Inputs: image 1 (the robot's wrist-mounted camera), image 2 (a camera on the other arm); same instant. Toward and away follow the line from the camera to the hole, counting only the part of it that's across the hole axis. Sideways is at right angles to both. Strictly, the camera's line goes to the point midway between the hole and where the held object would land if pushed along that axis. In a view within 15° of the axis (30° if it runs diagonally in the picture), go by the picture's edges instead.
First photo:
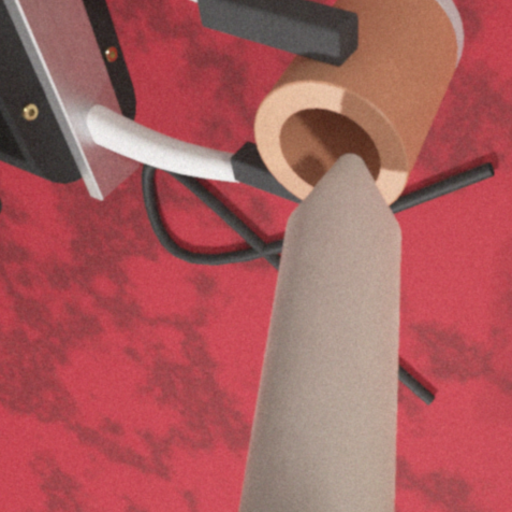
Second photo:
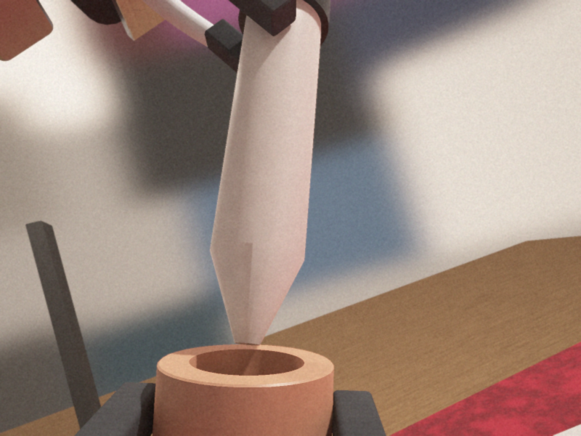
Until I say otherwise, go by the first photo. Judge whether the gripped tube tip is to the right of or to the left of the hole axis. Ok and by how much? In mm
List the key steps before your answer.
Tip at [350, 163], hole at [329, 154]
Gap along the axis ≈ 2.6 mm
Pushed straight in, it lands at [354, 157]
Its miss has a component of 22.9 px right
Scale that way ≈ 4.05 px/mm
Offset = 22.9 / 4.05 = 5.7 mm
Final answer: right, 5.7 mm

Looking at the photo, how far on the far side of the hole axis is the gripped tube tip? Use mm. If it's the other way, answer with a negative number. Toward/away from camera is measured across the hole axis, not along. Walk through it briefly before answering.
The first photo: tip at [350, 163], hole at [329, 154]
The second photo: tip at [247, 344], hole at [247, 360]
Let g be the gap along the axis, d the offset away from the first photo's camera, and s the offset to the right in the first photo
s ≈ 5.7 mm
In the first photo it looks -0.7 mm out along the axis: 0.7 g + 0.71 d - 0.02 s = -0.7
In the second photo it looks 4.0 mm out along the axis: 0.98 g - 0.11 d + 0.19 s = 4.0
Solving: g = 2.6 mm, d = -3.4 mm
Final answer: -3.4

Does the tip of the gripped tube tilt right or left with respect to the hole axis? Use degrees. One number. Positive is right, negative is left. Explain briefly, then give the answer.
Tip at [350, 163]
50 mm back along its center line: [334, 337]
If it were straight, that would be at [267, 320]
The difference has a component of 65.4 px right
At about 5.04 px/mm, that's 65.4 / 5.04 = 13.0 mm
Its tail end leans asin(13.0 / 50) = 15° that way, so its tip points left
Final answer: -15
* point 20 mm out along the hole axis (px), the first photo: [299, 207]
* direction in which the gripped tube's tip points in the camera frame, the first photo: [0.04, -0.80, 0.60]
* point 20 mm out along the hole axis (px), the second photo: [251, 275]
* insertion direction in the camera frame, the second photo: [-0.04, 0.99, -0.10]
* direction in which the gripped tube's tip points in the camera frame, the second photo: [-0.08, 0.93, -0.36]
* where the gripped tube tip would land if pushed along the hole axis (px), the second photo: [246, 354]

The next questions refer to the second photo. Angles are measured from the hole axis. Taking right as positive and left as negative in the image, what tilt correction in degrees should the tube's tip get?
4°
